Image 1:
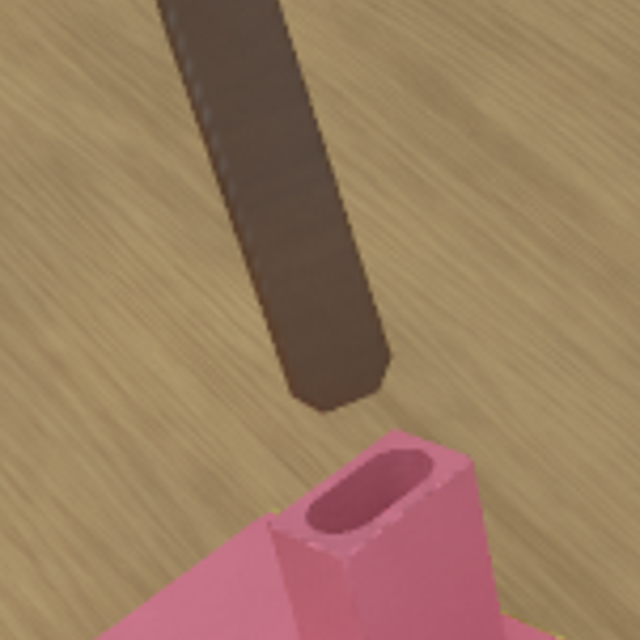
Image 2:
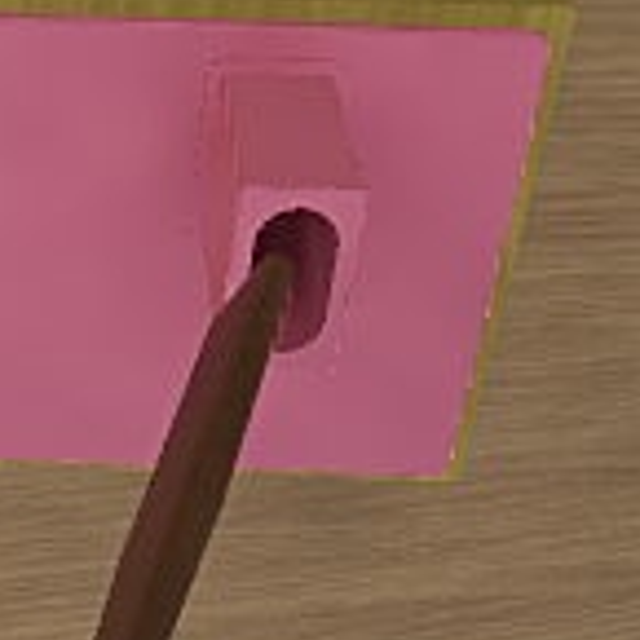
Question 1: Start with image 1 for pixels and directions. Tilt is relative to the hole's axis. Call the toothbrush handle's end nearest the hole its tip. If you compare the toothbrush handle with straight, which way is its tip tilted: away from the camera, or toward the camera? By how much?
Toward the camera, 13 degrees
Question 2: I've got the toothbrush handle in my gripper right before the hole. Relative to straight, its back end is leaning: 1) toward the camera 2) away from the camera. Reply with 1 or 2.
2
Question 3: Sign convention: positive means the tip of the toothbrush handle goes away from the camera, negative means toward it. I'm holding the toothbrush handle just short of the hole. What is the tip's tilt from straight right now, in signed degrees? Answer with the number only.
-13
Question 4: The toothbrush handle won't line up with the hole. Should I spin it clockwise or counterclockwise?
Spin it 28° counterclockwise.
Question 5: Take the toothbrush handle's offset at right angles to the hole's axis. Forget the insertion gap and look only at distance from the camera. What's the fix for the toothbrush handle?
Move it toward the camera.
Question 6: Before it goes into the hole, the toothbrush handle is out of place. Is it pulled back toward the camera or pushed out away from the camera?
Pushed out
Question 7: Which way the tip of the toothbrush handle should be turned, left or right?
It should be turned to the left.
